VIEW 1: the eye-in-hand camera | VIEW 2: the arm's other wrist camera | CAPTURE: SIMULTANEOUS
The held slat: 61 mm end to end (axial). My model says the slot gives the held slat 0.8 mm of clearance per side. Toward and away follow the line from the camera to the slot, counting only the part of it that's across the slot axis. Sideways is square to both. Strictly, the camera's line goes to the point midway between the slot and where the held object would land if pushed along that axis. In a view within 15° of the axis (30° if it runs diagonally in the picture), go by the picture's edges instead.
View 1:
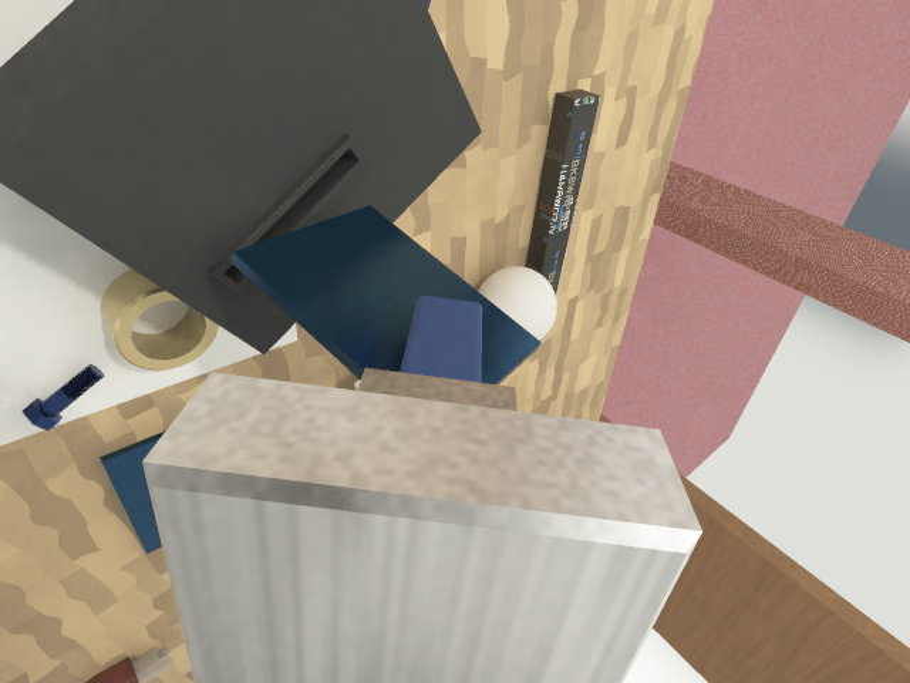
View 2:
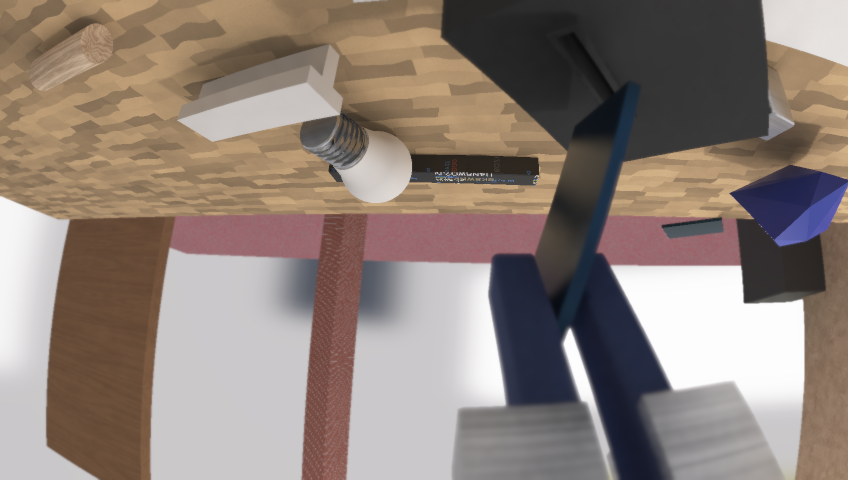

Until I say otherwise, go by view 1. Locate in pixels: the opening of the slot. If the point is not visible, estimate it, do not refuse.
[293, 215]

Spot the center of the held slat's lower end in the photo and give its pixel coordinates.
[307, 230]

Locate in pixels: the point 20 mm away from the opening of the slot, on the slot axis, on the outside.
[331, 248]

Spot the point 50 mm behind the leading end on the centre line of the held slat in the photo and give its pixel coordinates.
[457, 357]

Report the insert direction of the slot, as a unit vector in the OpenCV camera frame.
[-0.63, -0.52, 0.58]

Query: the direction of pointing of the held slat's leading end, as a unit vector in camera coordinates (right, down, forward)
[-0.74, -0.62, 0.24]

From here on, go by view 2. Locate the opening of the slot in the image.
[599, 82]

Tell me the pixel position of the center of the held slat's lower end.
[602, 108]

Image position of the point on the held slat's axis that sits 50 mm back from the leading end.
[547, 289]

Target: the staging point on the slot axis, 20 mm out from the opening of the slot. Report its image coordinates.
[607, 146]

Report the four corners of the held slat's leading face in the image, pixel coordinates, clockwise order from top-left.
[574, 125], [629, 79], [641, 85], [583, 129]

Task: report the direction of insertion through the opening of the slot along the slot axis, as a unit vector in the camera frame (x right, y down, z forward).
[0.07, -0.97, 0.25]

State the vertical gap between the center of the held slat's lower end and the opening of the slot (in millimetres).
9 mm

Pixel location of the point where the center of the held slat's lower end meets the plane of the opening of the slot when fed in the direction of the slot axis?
[599, 81]

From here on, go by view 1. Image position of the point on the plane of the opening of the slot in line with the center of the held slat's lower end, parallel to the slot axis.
[291, 216]

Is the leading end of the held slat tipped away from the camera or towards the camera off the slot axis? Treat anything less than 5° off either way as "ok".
Towards

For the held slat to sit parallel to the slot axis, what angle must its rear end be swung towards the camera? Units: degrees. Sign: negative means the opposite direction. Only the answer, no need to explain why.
+22

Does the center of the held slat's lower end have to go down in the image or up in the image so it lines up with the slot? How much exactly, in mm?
0 mm

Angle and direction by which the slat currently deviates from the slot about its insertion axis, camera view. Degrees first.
41° clockwise

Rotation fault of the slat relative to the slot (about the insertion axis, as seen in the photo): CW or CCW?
CW
